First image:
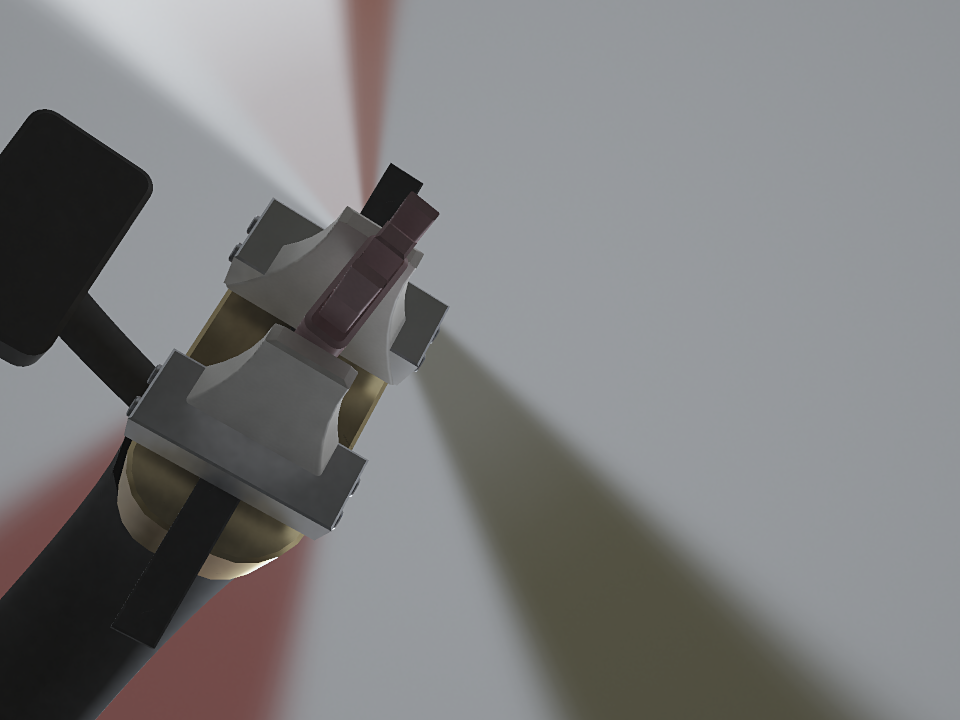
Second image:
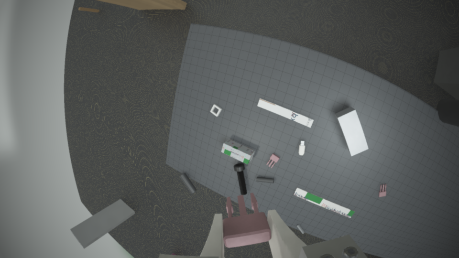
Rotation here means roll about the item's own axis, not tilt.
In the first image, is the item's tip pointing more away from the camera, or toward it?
toward
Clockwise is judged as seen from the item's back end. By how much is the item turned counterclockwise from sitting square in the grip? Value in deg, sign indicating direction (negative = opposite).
7
